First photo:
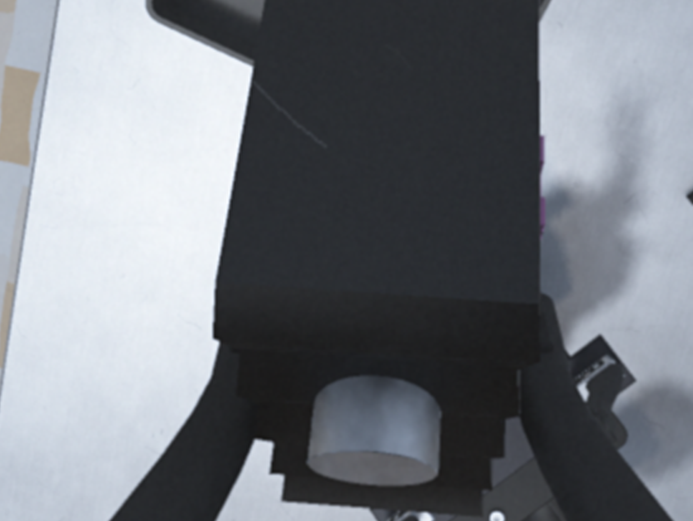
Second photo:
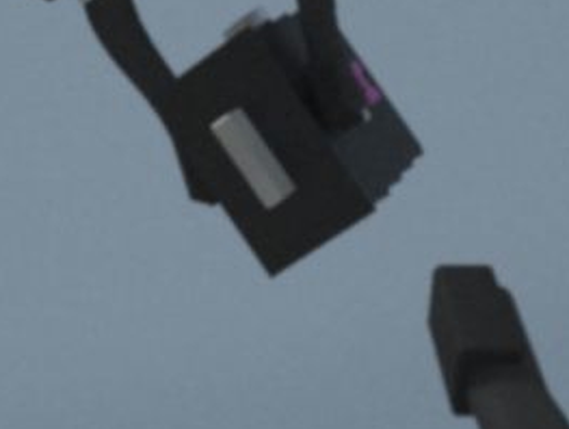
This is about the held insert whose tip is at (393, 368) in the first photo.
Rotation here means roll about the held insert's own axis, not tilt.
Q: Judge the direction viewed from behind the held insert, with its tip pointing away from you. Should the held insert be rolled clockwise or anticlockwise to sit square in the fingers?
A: Anticlockwise
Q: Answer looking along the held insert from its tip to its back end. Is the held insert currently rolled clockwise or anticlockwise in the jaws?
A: Anticlockwise
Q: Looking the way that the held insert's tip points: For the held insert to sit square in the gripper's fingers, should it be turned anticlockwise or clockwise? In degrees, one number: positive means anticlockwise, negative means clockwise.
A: 4
